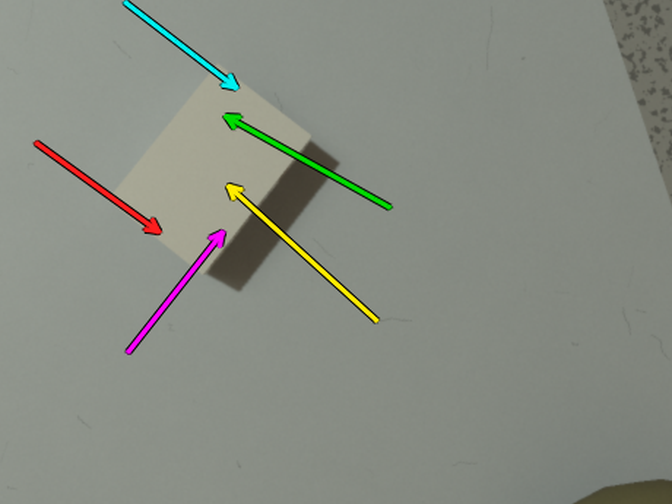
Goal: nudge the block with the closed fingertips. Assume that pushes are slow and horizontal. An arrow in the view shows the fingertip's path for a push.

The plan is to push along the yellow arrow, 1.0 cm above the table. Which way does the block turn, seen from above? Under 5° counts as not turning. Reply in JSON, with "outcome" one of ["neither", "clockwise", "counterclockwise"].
{"outcome": "neither"}
